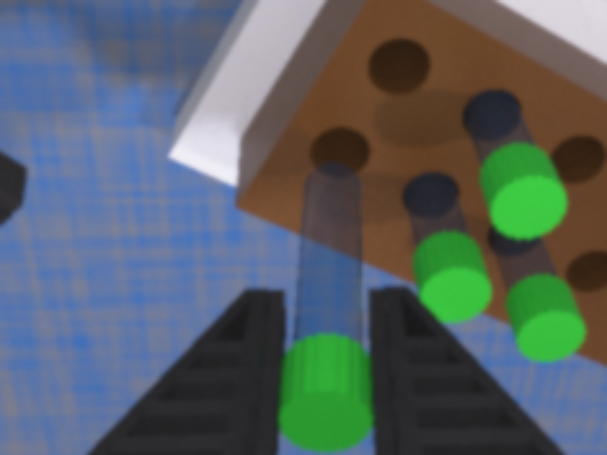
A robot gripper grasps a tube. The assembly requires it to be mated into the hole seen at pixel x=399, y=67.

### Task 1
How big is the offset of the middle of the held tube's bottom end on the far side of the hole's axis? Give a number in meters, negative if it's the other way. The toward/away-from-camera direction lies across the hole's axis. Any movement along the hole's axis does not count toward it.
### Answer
0.0132
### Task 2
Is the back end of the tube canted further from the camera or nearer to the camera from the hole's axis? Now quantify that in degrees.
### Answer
further, 1°
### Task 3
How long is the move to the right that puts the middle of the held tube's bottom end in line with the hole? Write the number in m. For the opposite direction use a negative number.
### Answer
0.0131
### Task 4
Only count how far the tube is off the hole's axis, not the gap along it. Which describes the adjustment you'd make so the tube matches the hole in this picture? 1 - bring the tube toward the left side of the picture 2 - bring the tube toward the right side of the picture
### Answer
2
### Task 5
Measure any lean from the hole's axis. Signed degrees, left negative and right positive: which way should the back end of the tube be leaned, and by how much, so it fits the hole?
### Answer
+4°
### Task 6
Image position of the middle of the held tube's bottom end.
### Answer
(332, 183)
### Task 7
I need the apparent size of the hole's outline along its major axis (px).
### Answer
64 px
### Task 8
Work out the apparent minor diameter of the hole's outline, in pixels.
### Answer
56 px
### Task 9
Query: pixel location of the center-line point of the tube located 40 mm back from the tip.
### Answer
(326, 381)
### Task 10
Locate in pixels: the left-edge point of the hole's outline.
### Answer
(367, 72)
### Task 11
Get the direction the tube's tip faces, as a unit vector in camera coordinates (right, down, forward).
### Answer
[-0.01, -0.56, 0.83]
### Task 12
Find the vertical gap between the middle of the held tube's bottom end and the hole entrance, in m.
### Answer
0.0097 m
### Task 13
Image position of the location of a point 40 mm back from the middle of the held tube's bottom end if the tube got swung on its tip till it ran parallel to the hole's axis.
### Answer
(349, 373)
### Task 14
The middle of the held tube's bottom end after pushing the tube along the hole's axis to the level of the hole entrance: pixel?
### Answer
(329, 150)
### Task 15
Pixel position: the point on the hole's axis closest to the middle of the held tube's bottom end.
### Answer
(406, 96)
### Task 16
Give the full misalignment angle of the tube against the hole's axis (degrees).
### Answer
4°
